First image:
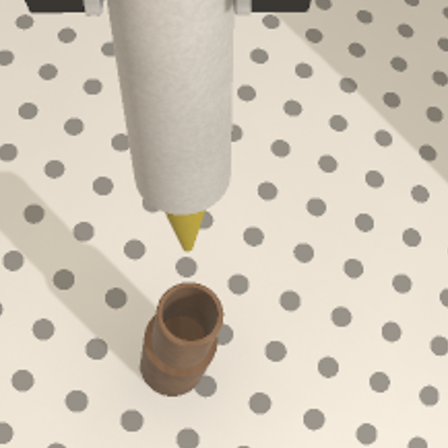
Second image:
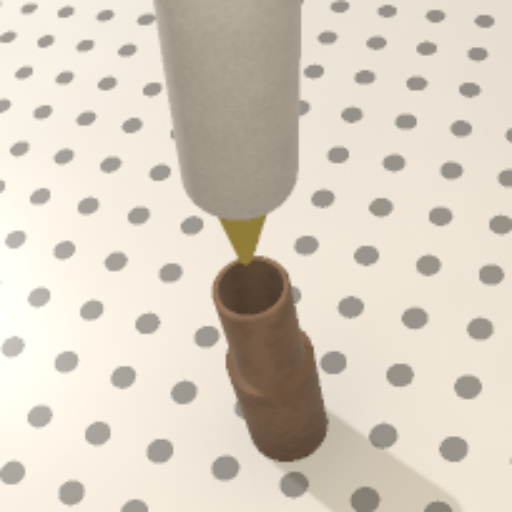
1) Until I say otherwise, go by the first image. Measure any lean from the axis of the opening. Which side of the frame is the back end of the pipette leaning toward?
Left
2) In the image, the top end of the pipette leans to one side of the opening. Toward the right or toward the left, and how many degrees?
Toward the left, 9°
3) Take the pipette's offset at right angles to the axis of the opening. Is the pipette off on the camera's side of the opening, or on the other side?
the other side
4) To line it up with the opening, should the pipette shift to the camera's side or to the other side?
the camera's side
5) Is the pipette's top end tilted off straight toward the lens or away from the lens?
Away from the lens, 6 degrees.
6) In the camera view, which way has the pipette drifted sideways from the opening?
To the left
